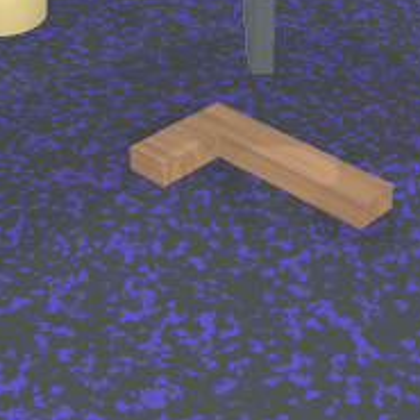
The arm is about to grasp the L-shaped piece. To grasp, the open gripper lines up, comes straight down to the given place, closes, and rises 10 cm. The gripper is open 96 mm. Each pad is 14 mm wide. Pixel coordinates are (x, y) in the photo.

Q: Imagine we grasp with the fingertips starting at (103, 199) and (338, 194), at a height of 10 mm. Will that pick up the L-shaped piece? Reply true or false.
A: false
